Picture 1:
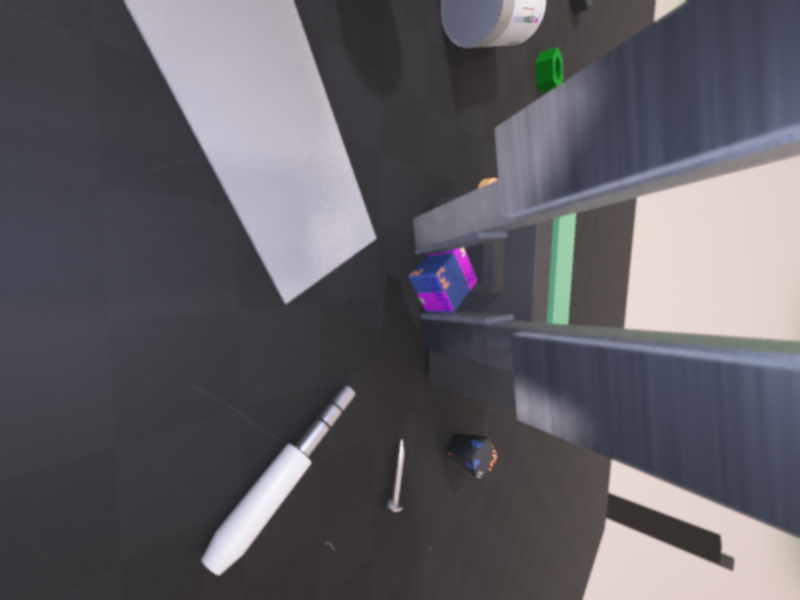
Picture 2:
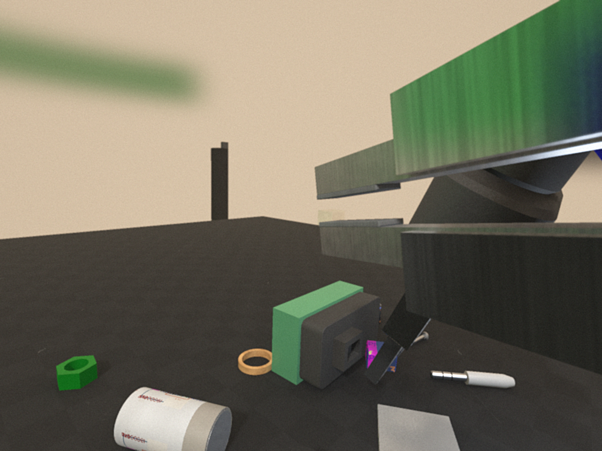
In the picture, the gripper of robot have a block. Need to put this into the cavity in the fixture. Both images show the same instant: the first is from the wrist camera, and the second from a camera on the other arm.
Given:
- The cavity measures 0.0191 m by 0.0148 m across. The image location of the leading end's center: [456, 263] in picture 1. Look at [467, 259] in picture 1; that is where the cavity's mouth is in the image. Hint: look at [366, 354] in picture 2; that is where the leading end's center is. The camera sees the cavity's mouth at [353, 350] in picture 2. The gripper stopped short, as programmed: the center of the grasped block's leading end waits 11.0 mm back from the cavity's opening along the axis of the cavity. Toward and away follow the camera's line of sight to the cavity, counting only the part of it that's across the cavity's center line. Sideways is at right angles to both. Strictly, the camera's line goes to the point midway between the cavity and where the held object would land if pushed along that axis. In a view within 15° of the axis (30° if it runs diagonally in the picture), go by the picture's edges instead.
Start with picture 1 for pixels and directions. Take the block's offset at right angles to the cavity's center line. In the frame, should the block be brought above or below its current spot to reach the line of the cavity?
Above
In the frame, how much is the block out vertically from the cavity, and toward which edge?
1 mm, toward the bottom edge
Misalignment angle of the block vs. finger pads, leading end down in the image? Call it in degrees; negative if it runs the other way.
-32
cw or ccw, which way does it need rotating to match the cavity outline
cw
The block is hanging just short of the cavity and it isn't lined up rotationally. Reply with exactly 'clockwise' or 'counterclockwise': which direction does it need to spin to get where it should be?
clockwise
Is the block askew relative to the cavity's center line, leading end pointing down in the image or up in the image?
Up
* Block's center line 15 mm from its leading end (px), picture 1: [439, 283]
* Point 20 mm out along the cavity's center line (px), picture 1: [443, 259]
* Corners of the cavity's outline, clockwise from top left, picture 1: [454, 238], [483, 238], [482, 282], [452, 280]
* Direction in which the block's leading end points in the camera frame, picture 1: [0.54, -0.61, 0.58]
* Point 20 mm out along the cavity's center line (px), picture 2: [375, 360]
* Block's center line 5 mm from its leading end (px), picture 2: [372, 354]
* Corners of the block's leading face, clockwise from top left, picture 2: [366, 341], [367, 354], [366, 367], [365, 353]
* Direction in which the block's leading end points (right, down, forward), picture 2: [-0.99, -0.06, 0.13]
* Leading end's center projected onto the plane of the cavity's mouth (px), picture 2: [354, 349]
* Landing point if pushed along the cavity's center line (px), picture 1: [469, 263]
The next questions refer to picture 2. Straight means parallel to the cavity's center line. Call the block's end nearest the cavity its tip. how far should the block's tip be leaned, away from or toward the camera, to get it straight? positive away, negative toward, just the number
+28°
